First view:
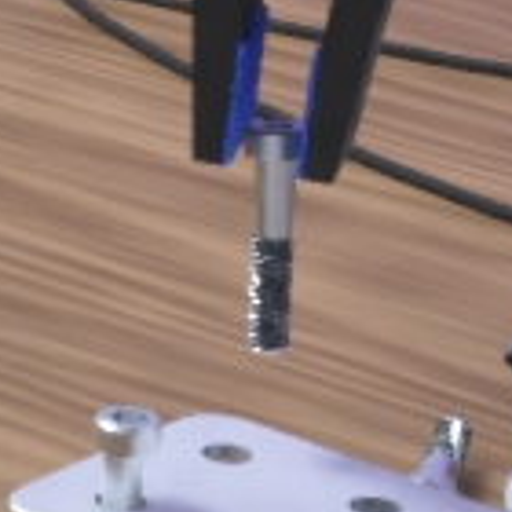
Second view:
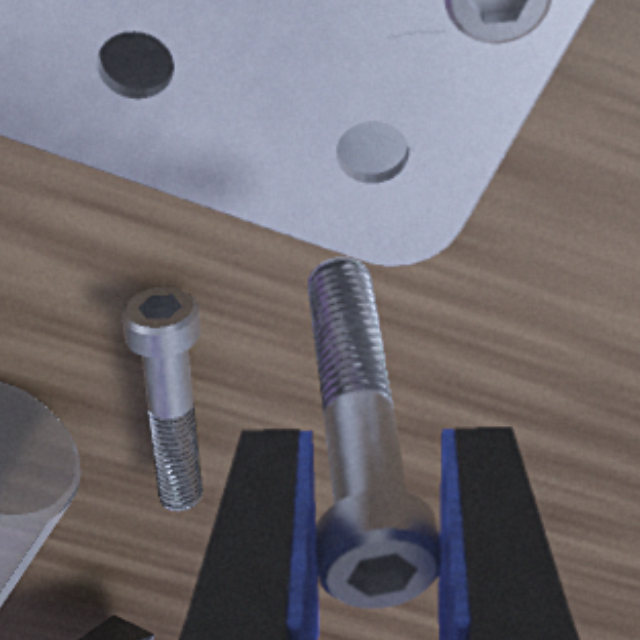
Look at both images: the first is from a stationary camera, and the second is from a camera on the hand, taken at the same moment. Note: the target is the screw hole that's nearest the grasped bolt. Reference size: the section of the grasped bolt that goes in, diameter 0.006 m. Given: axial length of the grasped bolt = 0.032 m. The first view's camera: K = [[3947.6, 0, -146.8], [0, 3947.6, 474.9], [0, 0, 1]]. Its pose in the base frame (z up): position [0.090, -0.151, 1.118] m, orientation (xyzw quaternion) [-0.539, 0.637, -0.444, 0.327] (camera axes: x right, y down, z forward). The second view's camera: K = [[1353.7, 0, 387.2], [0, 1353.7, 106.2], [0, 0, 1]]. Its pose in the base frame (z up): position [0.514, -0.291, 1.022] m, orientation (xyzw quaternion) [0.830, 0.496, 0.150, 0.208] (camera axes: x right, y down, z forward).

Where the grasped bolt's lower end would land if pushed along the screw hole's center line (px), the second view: x=337, y=189
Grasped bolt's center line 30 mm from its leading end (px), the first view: x=277, y=137
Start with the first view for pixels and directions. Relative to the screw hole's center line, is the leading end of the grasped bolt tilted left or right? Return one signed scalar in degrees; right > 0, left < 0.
4
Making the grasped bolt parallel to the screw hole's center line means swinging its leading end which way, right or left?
Left
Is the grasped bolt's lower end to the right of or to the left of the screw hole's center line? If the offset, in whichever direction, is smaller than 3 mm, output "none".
Right
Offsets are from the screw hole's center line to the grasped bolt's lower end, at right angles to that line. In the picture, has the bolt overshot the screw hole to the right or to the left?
It has overshot to the right.
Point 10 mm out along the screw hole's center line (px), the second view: x=376, y=208
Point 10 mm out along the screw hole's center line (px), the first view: x=234, y=388
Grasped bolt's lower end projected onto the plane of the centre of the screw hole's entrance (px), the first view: x=258, y=447
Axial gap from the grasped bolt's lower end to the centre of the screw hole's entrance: 15.1 mm
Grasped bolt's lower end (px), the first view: x=269, y=348
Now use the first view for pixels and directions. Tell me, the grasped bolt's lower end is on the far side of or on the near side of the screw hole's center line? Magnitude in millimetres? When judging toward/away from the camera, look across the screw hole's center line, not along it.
Far side, 3.7 mm
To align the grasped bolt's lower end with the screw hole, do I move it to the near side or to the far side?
Near side
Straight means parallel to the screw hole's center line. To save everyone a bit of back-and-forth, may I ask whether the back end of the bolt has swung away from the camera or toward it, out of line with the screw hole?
Away
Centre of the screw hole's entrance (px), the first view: x=227, y=453
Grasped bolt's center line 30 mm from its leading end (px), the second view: x=379, y=556
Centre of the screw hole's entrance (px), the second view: x=372, y=152
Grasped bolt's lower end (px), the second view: x=339, y=279
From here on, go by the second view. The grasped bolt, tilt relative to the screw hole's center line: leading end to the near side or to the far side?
Near side
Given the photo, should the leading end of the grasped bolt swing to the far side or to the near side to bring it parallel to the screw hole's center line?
Far side
